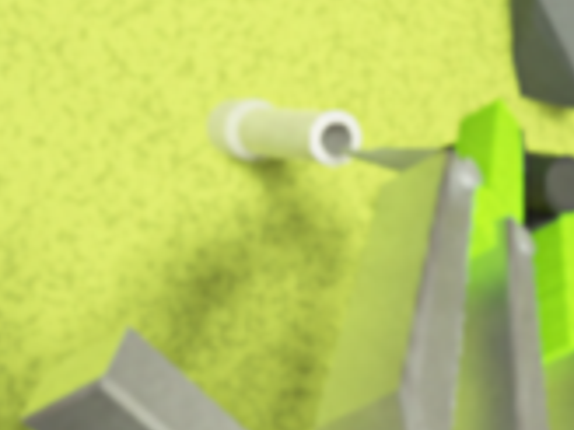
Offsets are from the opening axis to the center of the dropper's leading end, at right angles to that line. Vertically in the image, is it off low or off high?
Low
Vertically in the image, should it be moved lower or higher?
Higher
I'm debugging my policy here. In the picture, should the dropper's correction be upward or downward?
Upward
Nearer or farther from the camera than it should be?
nearer
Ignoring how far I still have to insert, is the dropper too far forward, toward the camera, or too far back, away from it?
It's too far forward.
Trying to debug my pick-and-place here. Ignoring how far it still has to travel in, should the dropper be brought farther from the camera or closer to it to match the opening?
Farther
